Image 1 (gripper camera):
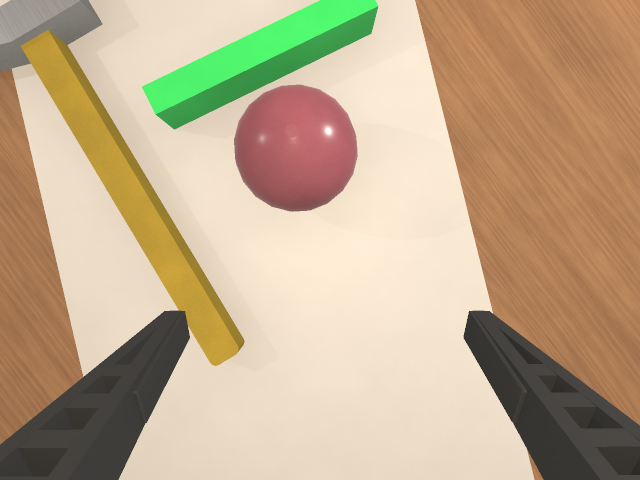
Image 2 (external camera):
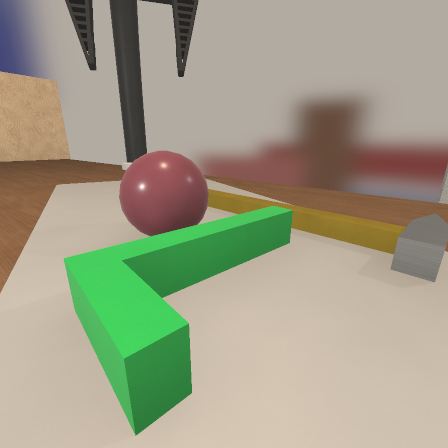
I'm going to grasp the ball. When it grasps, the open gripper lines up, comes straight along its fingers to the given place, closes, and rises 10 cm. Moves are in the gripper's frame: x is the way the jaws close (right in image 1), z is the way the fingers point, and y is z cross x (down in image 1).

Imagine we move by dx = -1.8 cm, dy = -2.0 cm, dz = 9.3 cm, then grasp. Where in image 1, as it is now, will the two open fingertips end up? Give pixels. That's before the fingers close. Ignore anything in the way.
(209, 174) and (363, 174)

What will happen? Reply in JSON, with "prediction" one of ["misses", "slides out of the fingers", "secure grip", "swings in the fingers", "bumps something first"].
{"prediction": "misses"}

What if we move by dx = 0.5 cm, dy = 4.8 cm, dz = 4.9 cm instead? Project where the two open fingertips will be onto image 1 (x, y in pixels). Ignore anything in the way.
(252, 340) and (417, 340)

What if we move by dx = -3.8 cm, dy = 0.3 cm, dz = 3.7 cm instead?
(122, 269) and (325, 269)
